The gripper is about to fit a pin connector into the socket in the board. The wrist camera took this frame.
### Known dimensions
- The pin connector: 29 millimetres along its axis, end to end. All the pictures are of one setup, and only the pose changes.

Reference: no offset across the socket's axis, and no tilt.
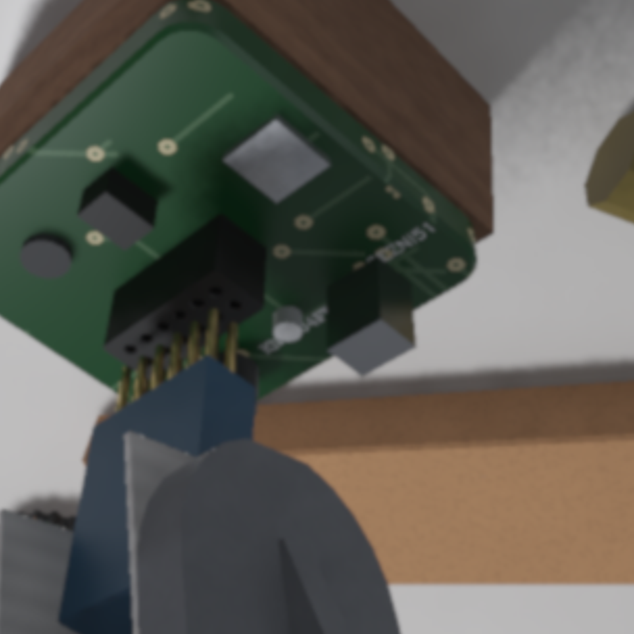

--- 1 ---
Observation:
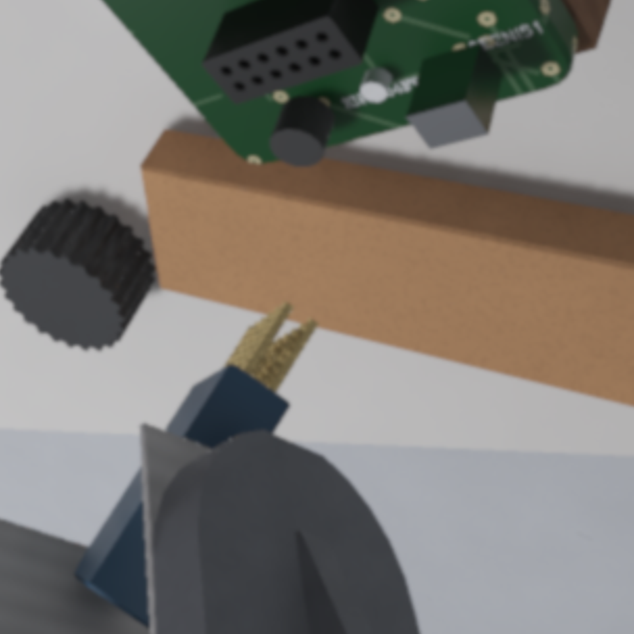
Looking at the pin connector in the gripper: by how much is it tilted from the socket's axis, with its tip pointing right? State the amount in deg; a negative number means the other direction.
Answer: 13

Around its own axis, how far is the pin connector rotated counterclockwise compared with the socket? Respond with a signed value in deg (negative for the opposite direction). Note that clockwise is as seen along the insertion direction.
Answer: 33

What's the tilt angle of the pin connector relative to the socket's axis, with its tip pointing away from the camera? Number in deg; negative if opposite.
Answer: -16

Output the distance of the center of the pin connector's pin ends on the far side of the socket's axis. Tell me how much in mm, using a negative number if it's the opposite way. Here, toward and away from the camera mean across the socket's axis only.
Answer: -1.3

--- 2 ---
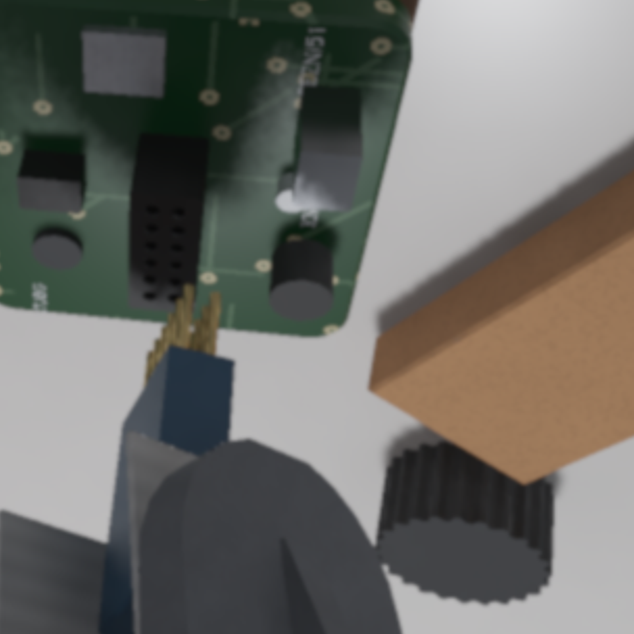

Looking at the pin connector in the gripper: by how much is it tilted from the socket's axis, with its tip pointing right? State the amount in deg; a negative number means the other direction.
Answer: -1

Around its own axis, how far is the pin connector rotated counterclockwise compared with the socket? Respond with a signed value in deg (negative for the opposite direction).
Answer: -15

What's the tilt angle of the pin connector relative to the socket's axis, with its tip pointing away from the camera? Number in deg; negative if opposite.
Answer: -5

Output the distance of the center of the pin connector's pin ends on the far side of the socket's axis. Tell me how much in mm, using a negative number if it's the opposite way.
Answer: 3.4

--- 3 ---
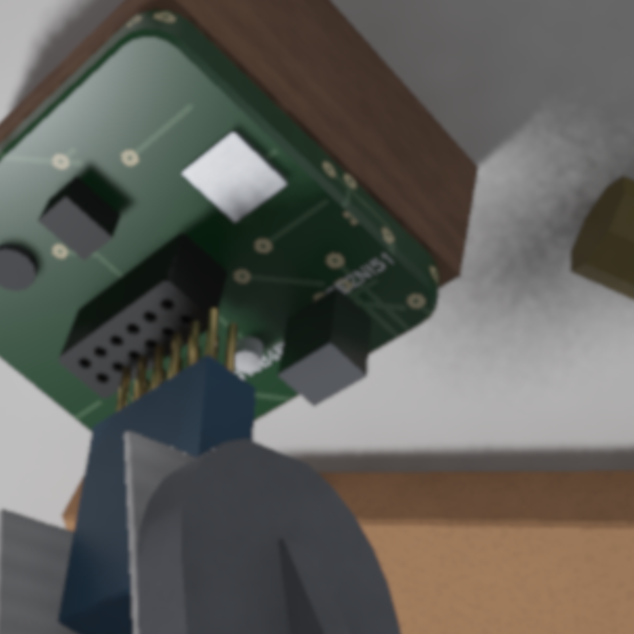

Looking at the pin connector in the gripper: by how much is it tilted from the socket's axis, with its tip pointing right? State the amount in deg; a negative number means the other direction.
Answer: -7

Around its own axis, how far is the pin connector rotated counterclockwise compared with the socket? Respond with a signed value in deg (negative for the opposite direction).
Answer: 0

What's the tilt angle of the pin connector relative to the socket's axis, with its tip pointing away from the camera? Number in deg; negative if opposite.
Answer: -6

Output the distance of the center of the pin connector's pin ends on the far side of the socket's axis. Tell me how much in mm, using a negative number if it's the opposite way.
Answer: -1.6

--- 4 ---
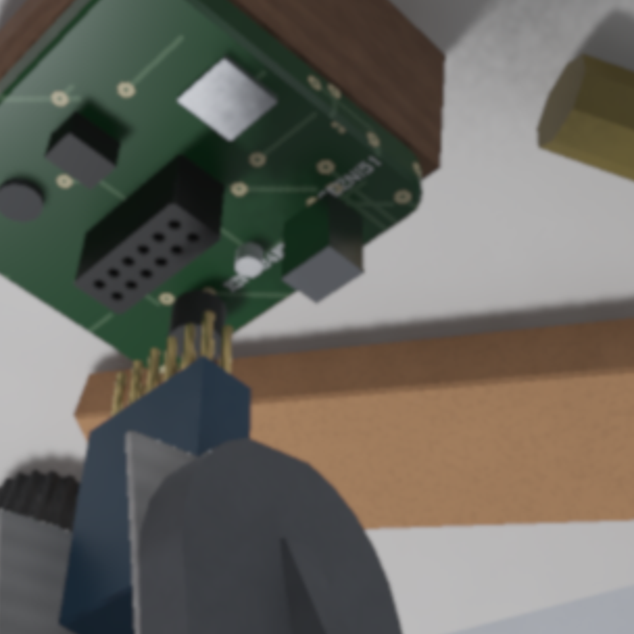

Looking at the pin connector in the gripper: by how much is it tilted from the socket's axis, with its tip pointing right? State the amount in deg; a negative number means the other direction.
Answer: -1

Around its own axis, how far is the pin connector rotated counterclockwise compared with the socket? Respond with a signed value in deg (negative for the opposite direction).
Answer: -2

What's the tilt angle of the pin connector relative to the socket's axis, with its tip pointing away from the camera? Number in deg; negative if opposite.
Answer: 2

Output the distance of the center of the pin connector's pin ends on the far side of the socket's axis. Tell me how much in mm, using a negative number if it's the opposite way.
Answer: 0.1

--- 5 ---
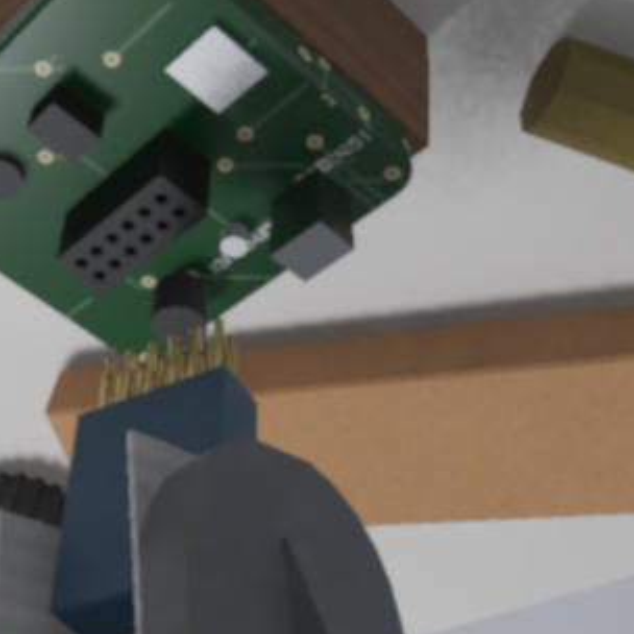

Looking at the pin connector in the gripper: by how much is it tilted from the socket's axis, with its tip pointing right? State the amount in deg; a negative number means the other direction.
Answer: -1

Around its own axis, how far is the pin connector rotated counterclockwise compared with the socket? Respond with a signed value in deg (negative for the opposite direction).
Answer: -16

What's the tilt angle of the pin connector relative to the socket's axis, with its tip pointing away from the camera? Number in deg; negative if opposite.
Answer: -1

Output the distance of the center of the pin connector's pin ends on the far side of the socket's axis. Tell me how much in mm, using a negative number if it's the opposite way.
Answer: 4.3

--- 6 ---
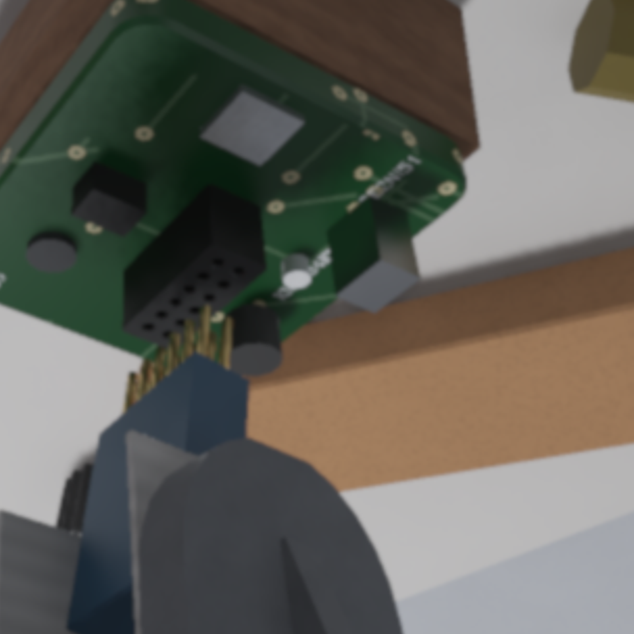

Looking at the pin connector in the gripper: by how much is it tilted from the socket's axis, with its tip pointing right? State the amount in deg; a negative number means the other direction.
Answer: 6

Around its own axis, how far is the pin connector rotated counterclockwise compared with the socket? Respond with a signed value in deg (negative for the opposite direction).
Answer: -1

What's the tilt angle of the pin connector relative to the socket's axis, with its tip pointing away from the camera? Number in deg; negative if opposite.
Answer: 6

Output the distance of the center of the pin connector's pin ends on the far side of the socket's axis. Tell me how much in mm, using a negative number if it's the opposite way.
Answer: -1.2
